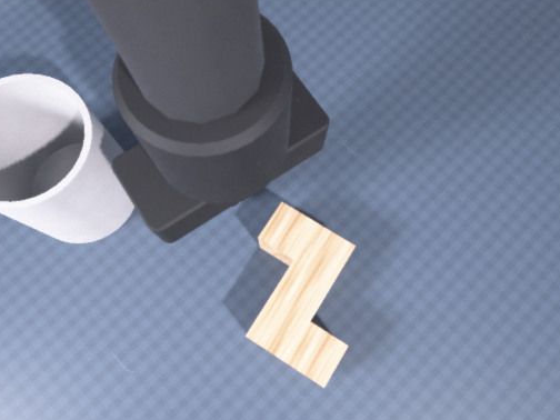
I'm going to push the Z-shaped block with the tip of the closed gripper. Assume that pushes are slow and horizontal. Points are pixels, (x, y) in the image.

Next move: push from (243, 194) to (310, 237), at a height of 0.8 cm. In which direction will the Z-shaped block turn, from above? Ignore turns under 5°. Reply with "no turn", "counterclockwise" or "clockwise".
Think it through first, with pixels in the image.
In the image, it goes mostly right.
The center of mass is at (300, 292).
The push's line passes above the center of mass.
Pushing right, above the center of mass, turns it clockwise.
Answer: clockwise
